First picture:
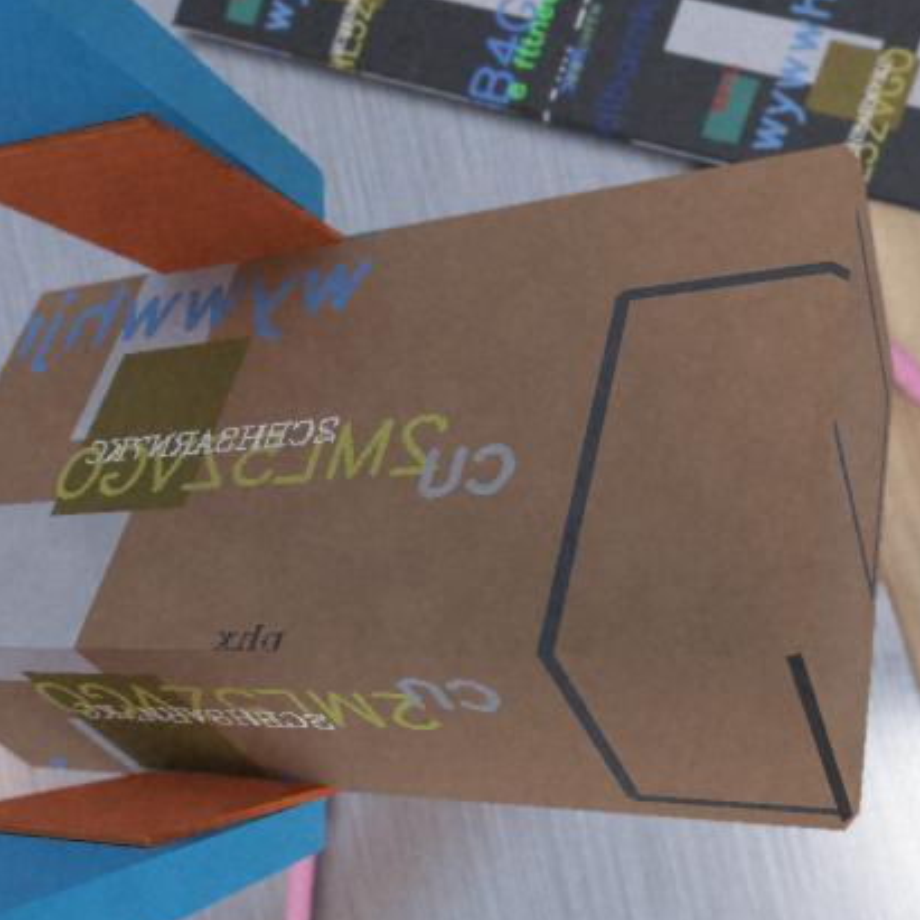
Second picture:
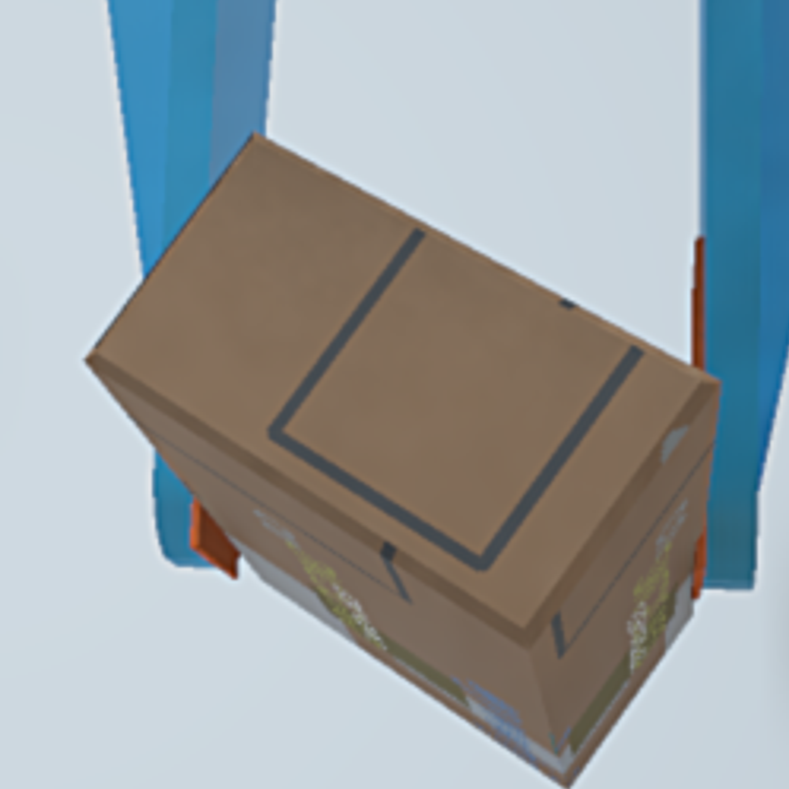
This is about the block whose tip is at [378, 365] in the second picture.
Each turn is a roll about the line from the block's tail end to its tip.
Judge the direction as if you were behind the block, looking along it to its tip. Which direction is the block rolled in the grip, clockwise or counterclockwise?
counterclockwise

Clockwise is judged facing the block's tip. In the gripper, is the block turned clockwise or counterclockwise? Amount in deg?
clockwise, 32 deg

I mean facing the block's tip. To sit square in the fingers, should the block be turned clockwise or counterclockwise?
counterclockwise
